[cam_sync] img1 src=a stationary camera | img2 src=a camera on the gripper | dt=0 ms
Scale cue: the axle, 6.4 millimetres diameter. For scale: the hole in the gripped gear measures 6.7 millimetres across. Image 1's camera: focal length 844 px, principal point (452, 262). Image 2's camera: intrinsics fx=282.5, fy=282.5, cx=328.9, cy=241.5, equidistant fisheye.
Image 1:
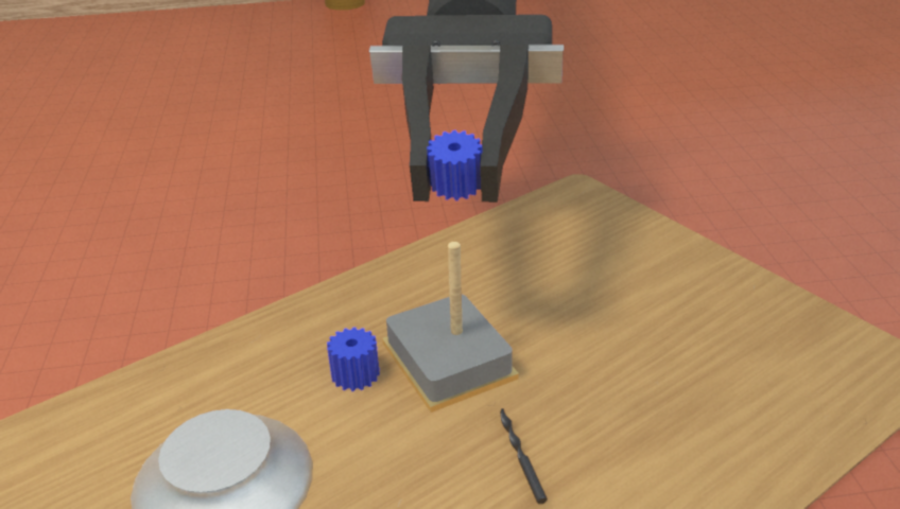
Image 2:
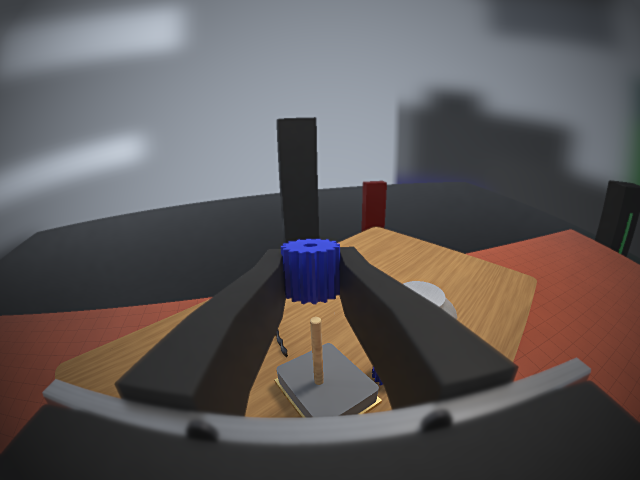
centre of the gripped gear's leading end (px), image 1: (456, 183)
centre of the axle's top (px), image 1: (454, 244)
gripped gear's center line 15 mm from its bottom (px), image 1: (455, 160)
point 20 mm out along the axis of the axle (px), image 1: (453, 211)
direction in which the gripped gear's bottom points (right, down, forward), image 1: [0.05, 0.70, 0.71]
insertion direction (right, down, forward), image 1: [0.03, 0.82, 0.57]
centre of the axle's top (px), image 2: (315, 319)
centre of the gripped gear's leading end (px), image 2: (312, 292)
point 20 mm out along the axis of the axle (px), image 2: (314, 290)
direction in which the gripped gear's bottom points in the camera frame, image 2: [0.02, 0.97, 0.23]
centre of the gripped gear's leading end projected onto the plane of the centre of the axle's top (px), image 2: (314, 335)
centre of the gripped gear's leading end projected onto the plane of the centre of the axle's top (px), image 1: (457, 230)
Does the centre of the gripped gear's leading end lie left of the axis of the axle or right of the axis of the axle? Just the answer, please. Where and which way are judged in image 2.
left
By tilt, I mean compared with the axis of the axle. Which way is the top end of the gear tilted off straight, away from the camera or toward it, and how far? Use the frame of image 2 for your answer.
Away from the camera, 11 degrees
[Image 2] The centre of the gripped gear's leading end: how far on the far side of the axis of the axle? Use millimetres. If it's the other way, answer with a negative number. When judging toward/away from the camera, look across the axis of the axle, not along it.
-13.7
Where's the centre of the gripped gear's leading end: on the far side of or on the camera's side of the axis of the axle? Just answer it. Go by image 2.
camera's side
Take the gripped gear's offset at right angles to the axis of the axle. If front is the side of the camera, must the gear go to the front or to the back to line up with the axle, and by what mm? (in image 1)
To the front, 13.5 mm.
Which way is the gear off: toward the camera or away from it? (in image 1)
Away from the camera, 13.5 mm.
